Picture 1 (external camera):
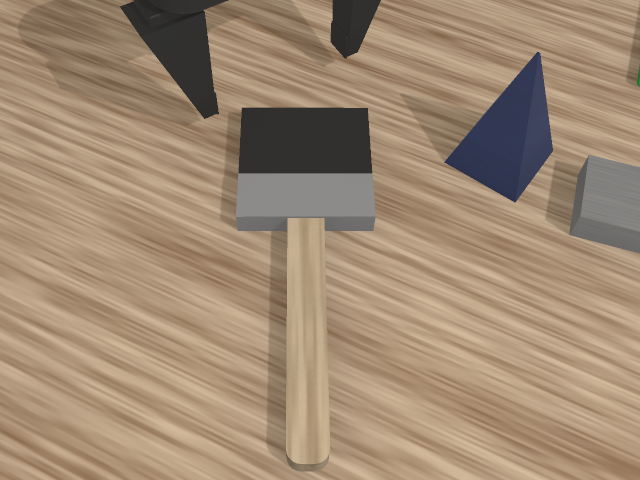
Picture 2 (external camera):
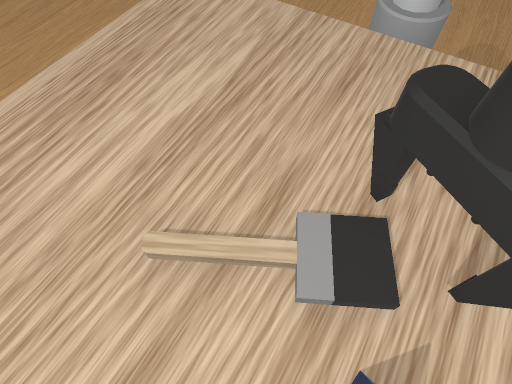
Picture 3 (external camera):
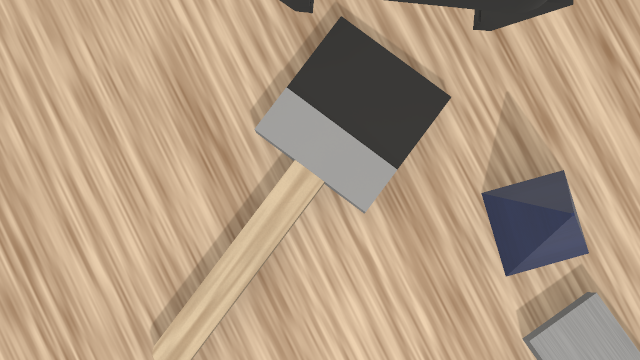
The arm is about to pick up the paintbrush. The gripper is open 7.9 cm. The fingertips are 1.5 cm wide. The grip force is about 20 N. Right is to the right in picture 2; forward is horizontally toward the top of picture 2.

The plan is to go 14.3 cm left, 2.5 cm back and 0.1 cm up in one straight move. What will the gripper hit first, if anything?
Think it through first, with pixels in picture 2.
Path of the gripper's tip: (417, 239) to (225, 271)
Height above the table: 1.6 cm to 1.7 cm
Nothing is in the way.
Answer: Nothing
